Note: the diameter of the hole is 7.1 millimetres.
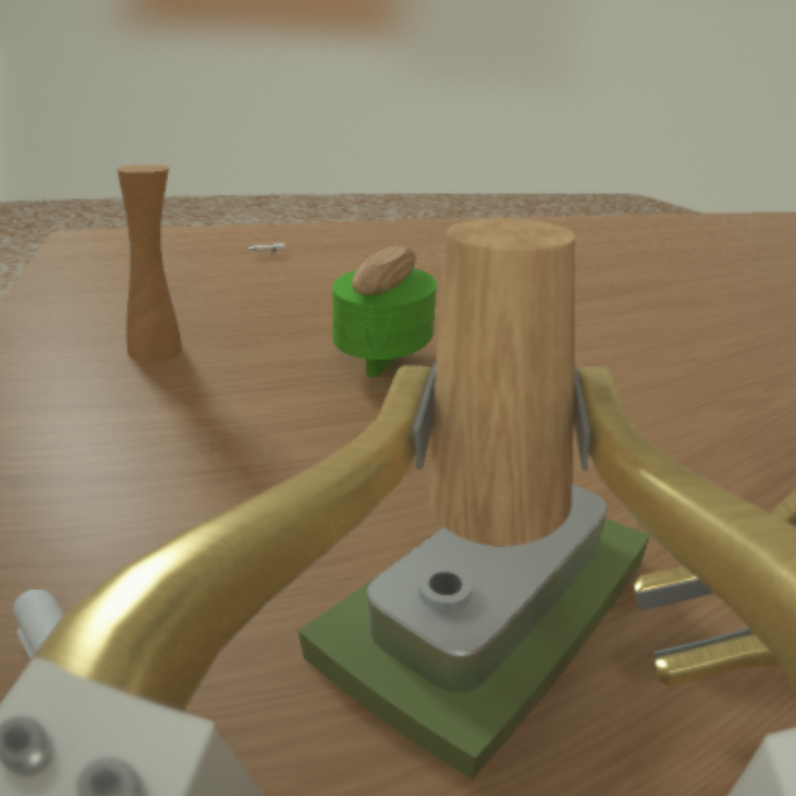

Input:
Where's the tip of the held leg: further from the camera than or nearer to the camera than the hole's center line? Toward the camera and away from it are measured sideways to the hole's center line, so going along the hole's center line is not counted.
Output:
nearer

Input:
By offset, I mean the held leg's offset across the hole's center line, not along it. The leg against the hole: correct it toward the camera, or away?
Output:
away

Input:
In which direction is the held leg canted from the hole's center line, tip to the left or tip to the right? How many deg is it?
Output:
4 deg right
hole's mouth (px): (445, 583)
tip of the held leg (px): (499, 537)
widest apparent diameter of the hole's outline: 34 px
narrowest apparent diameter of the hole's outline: 23 px
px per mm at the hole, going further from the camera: 3.3
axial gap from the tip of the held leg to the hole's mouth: 18.8 mm
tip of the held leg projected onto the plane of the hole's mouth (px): (491, 600)
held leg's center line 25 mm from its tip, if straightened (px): (512, 429)
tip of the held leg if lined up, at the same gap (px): (449, 520)
